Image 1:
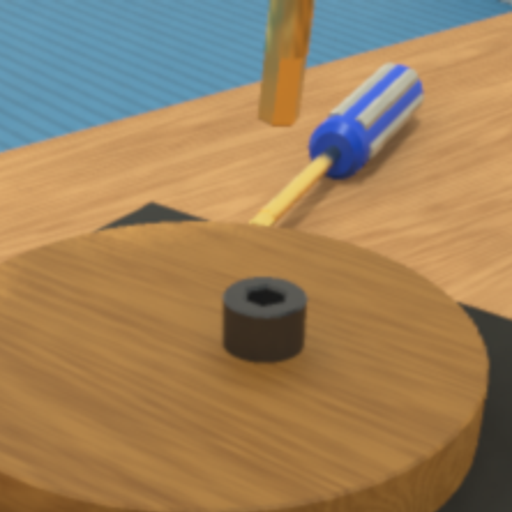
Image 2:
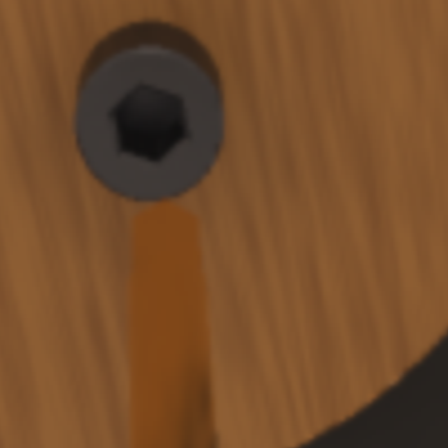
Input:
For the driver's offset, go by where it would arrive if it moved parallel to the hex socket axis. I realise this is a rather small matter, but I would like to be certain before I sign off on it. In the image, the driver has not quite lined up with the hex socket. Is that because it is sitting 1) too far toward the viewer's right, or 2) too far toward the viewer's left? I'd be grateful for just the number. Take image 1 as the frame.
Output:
1
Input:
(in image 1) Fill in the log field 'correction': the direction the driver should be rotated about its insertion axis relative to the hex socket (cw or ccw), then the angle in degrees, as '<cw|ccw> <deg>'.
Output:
ccw 11
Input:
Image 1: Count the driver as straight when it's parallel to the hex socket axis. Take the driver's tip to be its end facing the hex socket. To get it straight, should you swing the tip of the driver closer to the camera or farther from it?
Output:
closer
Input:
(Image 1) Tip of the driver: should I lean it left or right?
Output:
Right.
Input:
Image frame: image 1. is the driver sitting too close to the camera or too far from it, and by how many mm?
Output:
too far from the camera, 1.2 mm
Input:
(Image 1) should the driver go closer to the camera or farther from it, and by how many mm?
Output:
closer to the camera, 1.2 mm
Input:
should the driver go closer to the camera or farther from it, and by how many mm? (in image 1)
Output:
closer to the camera, 1.2 mm
